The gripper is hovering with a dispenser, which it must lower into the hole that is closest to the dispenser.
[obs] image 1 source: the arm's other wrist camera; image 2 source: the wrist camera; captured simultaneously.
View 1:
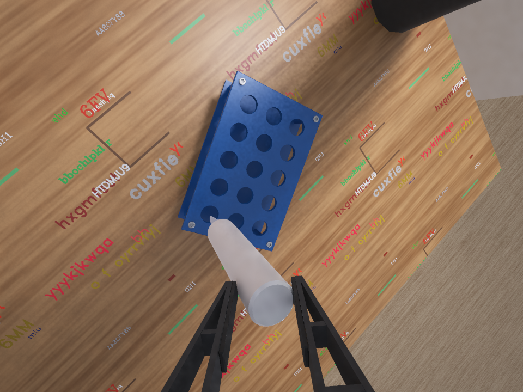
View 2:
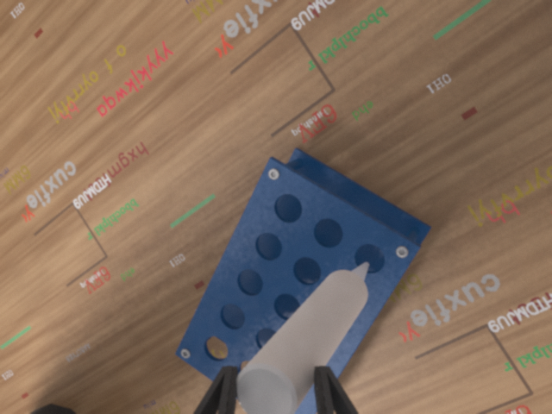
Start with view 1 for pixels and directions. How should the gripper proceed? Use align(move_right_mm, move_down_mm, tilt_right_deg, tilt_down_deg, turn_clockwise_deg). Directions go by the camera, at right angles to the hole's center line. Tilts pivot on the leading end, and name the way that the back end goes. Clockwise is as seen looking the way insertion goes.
align(0.6, -0.1, 0, 0, 0)
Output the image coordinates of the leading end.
[211, 217]
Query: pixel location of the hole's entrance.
[209, 214]
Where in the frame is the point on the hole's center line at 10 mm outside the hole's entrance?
[212, 217]
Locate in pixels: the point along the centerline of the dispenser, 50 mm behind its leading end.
[228, 241]
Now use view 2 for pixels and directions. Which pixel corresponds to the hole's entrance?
[369, 258]
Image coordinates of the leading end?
[366, 264]
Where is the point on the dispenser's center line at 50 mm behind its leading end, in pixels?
[333, 307]
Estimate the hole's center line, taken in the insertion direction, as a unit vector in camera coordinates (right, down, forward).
[0.37, -0.21, 0.91]
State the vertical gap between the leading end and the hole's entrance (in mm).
8.2 mm
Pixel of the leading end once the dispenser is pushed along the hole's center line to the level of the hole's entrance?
[370, 258]
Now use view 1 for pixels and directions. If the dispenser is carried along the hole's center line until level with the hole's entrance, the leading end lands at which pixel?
[209, 214]
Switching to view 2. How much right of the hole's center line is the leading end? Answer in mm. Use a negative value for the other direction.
0.6
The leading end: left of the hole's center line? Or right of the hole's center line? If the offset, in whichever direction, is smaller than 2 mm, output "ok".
ok
